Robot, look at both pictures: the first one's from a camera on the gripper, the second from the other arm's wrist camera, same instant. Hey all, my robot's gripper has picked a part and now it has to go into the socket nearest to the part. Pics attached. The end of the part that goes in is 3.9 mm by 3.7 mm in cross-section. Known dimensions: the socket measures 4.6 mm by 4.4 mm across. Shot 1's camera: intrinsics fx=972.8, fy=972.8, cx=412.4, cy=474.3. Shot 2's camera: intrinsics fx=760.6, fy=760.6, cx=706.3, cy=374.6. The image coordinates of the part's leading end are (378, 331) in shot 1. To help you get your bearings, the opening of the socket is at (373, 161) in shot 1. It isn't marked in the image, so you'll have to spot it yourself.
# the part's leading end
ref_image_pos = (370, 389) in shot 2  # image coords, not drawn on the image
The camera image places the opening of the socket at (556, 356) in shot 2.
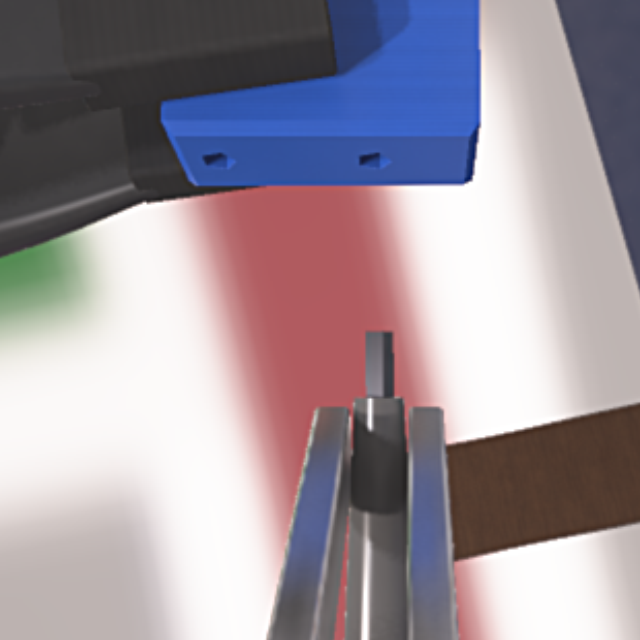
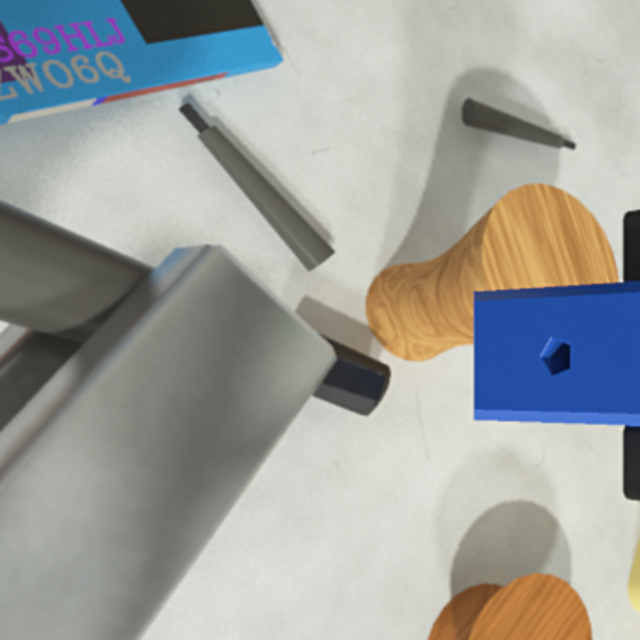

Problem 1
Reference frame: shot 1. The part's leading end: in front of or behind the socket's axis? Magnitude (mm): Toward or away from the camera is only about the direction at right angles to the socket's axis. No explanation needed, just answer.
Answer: 3.6 mm in front
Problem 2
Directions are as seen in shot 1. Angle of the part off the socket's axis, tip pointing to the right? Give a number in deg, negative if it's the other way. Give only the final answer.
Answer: -1
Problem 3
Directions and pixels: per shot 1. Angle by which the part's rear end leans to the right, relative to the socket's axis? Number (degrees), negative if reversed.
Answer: +1
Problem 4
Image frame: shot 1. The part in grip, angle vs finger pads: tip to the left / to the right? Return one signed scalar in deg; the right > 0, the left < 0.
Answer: 0
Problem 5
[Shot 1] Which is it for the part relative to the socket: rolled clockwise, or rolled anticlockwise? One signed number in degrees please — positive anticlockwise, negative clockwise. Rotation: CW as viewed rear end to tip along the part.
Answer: 0
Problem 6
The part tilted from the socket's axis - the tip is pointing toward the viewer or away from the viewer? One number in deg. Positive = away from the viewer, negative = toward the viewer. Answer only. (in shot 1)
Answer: -17
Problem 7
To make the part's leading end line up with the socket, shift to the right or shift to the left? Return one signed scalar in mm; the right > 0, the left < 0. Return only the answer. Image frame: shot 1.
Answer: -0.8
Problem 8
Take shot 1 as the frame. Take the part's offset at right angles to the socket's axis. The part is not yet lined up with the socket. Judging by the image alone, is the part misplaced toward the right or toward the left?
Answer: Toward the right
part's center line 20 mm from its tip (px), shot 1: (379, 479)
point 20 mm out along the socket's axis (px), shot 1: (372, 295)
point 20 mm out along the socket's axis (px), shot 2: (431, 352)
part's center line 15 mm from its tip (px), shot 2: (209, 334)
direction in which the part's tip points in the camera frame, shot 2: [0.43, 0.29, 0.86]
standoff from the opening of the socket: 26.4 mm
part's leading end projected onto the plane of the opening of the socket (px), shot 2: (550, 385)
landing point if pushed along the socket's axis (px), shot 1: (379, 148)
